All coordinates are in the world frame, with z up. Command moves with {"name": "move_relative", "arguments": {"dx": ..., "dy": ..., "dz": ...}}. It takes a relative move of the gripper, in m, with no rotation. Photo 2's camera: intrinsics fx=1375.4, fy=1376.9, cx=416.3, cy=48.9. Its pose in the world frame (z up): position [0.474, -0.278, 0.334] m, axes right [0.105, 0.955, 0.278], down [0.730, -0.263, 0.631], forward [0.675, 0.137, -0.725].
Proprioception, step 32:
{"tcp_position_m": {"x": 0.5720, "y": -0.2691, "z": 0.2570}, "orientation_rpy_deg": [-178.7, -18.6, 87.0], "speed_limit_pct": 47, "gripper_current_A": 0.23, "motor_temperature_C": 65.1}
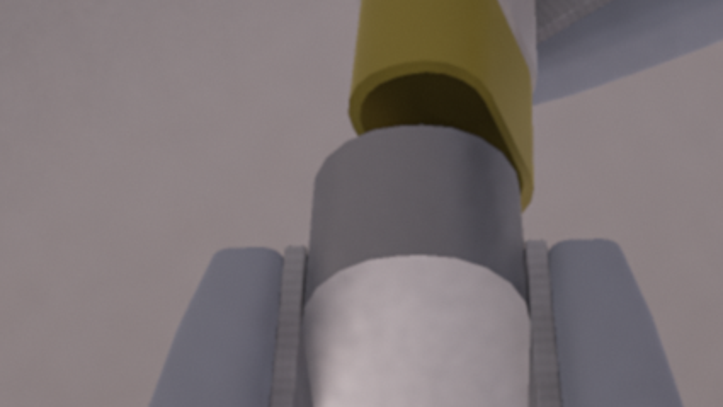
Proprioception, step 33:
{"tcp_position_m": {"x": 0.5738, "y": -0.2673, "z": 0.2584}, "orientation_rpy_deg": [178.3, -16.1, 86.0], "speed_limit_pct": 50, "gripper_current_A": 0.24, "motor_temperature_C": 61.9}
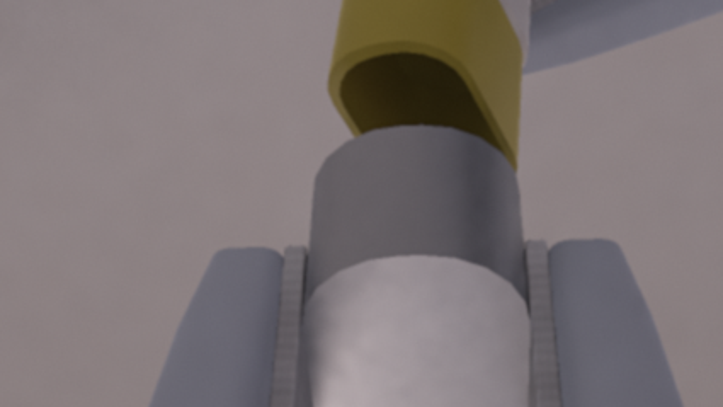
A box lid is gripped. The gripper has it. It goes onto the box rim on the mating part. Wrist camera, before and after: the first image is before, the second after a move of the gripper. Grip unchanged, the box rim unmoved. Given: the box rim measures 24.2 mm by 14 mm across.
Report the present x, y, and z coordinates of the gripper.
{"x": 0.5738, "y": -0.2673, "z": 0.2584}
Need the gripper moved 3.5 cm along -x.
{"name": "move_relative", "arguments": {"dx": -0.0350, "dy": 0.0000, "dz": 0.0000}}
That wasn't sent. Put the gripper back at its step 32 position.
{"name": "move_relative", "arguments": {"dx": -0.0018, "dy": -0.0018, "dz": -0.0014}}
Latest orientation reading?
[178.3, -16.1, 86.0]
